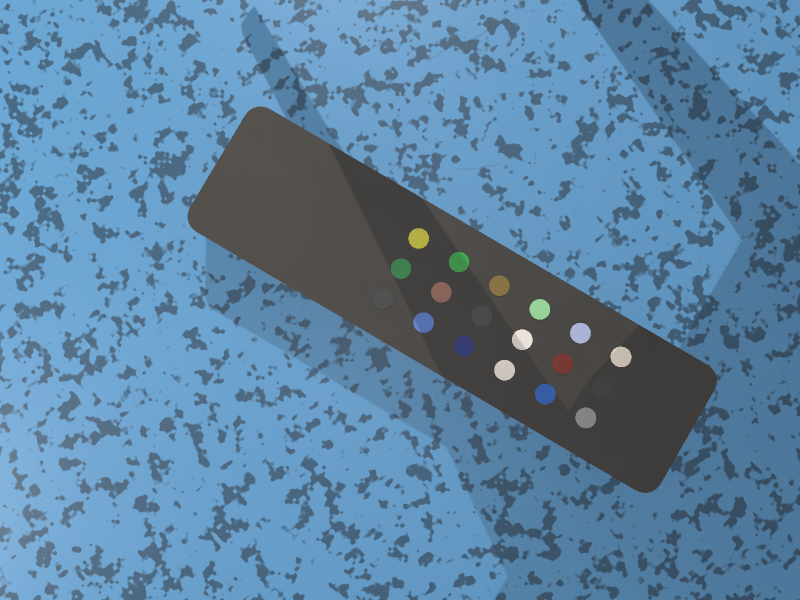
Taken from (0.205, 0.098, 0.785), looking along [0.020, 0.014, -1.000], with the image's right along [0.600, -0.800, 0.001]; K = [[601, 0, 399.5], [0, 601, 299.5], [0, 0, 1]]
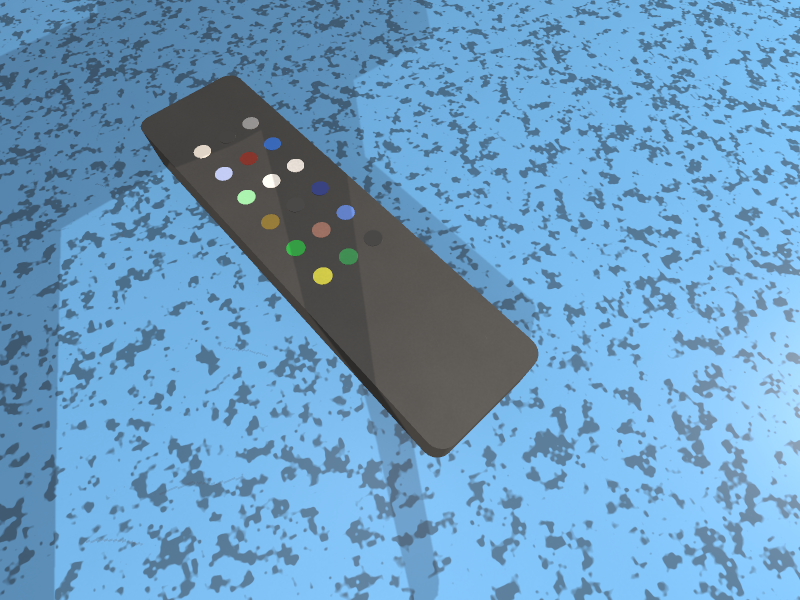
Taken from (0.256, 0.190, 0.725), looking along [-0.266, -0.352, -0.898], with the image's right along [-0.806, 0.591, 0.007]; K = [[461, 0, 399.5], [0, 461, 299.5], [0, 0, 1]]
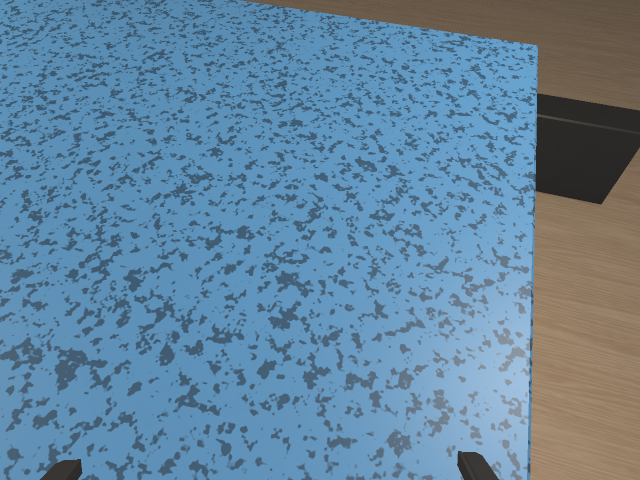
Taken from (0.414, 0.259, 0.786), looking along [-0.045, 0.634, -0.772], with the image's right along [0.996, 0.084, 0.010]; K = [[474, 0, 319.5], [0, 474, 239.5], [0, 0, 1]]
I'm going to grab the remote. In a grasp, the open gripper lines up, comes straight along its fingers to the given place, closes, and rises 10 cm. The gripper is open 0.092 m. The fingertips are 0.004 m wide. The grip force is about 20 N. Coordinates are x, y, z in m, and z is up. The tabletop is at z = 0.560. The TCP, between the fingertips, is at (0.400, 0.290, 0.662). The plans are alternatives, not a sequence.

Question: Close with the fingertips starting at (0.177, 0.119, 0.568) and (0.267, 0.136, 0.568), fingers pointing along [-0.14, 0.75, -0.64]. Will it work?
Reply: Yes.

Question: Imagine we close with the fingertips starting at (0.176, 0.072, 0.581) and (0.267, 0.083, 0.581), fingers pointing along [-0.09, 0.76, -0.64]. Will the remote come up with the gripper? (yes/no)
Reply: no

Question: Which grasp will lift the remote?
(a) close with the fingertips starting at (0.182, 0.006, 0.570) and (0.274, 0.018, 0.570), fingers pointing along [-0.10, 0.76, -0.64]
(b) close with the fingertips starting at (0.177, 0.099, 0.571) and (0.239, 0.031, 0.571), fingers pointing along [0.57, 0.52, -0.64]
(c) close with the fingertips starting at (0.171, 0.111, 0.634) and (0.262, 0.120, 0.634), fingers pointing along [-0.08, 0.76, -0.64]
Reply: (a)

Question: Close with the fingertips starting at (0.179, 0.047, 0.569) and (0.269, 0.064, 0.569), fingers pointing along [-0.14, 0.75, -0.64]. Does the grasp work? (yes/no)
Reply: yes
